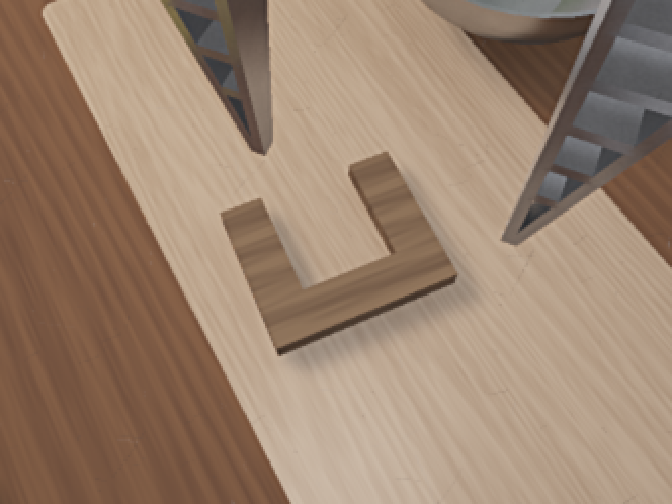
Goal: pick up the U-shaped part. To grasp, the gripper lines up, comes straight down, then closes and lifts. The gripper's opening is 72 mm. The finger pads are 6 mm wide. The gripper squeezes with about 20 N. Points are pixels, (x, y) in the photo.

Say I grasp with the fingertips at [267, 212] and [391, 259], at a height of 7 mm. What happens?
A finger hits the U-shaped part on the way in.
